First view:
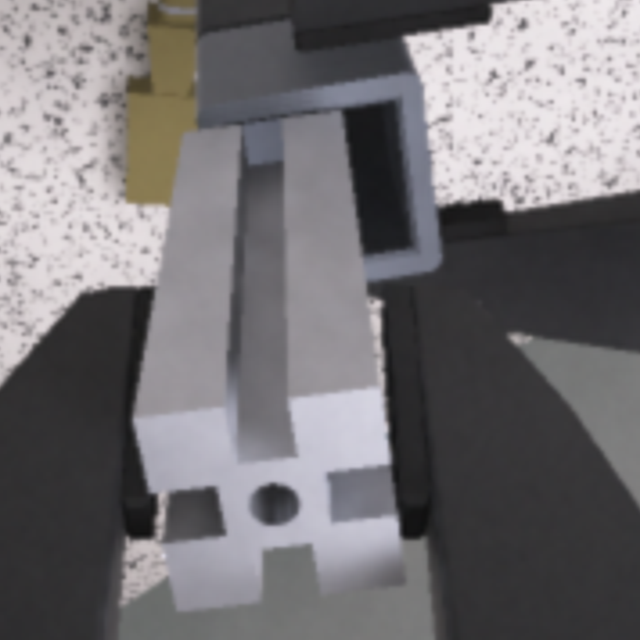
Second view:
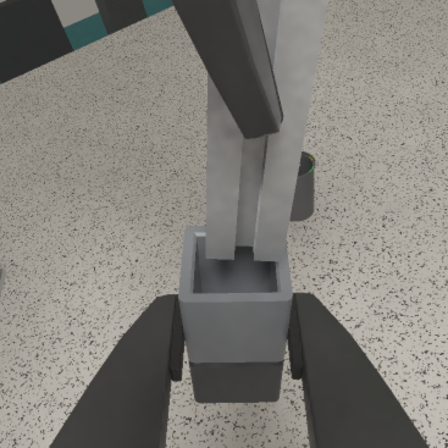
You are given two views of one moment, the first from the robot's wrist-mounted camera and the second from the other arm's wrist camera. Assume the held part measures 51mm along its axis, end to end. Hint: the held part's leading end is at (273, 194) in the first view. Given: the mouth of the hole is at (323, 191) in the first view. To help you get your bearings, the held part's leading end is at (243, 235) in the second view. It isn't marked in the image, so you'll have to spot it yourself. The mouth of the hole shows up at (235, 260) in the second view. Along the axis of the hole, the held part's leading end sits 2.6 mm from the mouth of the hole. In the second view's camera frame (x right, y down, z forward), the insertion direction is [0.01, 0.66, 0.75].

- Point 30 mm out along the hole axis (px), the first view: (353, 353)
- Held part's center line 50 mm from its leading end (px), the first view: (274, 491)
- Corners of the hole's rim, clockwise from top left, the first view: (226, 129), (396, 101), (414, 250), (254, 276)
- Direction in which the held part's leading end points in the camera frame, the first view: [-0.01, -0.45, 0.89]
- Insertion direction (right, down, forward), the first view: [-0.05, -0.50, 0.86]
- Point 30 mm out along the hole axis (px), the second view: (233, 122)
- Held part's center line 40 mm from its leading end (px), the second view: (262, 18)
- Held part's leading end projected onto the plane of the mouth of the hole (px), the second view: (243, 244)
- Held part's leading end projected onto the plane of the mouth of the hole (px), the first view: (272, 183)
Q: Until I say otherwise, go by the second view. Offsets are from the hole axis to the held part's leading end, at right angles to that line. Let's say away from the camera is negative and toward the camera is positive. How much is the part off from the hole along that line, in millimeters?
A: -5 mm
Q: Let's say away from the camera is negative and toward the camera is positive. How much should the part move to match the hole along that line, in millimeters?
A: +5 mm
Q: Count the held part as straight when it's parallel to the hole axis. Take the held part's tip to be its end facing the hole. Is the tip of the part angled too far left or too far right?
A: Too far left
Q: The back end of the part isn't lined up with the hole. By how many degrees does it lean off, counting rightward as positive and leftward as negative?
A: +4°
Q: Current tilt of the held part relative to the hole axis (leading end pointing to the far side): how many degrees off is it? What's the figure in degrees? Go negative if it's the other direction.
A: -2
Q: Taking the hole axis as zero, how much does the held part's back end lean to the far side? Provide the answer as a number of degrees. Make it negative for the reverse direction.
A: 2
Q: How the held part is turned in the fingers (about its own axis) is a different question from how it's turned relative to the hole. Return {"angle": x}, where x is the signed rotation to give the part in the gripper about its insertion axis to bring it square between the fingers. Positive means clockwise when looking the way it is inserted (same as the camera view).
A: {"angle": 8}
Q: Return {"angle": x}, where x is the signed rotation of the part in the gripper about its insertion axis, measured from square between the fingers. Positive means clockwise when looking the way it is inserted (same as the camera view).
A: {"angle": -8}
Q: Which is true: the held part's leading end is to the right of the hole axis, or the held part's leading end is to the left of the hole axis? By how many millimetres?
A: Right, 2 mm
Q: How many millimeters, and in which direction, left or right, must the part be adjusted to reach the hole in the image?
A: 2 mm, left
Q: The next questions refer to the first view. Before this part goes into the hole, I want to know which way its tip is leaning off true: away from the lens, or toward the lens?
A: Away from the lens
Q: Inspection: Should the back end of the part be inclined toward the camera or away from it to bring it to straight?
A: The back end should be inclined 4° away from the camera.
